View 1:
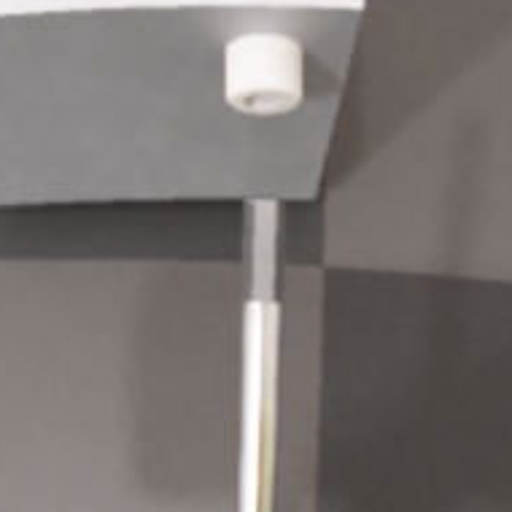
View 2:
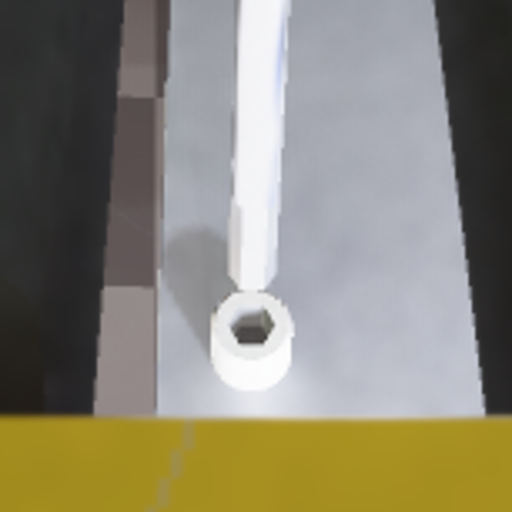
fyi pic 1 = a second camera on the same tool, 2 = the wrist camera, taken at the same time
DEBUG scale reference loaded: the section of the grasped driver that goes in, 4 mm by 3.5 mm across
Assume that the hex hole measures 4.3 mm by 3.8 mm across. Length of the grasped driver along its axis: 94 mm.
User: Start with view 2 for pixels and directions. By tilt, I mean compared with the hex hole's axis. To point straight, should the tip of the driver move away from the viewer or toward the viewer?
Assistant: away
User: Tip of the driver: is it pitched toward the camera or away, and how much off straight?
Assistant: Toward, 15°
